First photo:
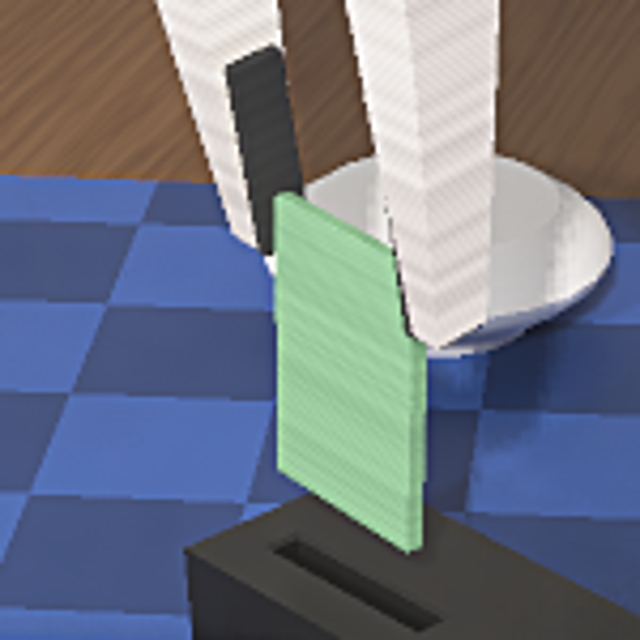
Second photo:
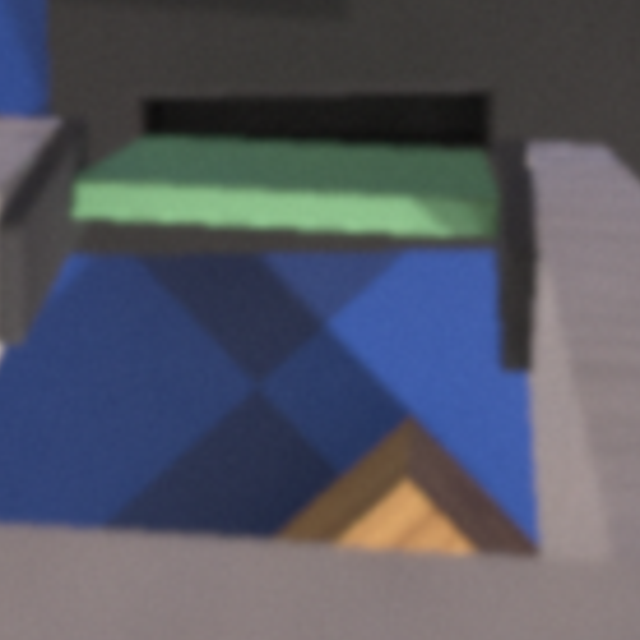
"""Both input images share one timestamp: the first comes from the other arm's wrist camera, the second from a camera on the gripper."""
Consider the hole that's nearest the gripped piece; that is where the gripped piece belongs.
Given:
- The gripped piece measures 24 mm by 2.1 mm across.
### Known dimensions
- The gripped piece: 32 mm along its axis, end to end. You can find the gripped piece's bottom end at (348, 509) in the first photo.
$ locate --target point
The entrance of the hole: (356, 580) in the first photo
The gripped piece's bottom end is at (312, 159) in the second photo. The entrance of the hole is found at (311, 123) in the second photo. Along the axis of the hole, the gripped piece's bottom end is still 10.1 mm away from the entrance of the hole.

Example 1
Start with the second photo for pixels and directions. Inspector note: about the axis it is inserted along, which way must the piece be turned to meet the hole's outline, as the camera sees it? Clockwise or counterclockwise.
counterclockwise

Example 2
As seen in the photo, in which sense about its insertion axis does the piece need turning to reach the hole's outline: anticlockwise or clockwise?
anticlockwise

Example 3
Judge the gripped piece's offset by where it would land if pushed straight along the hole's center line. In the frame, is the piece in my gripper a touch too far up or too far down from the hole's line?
down

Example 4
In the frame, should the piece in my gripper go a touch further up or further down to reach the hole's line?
up

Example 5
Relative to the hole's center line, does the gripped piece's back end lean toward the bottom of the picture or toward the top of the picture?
Up

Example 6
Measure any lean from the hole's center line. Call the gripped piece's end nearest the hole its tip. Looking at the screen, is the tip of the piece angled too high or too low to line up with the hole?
Too low
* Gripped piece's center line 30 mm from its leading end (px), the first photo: (350, 248)
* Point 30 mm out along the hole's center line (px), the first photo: (347, 334)
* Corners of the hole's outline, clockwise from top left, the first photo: (270, 546), (297, 534), (446, 616), (418, 629)
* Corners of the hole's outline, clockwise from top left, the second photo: (138, 97), (485, 91), (486, 148), (140, 154)
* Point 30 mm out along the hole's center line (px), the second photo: (277, 175)
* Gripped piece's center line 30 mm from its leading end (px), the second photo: (285, 204)
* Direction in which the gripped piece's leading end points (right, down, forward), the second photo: [0.08, -0.09, 0.99]
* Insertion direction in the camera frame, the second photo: [0.10, -0.13, 0.99]
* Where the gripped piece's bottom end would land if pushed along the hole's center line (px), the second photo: (321, 142)
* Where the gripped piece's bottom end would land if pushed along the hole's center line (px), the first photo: (351, 587)
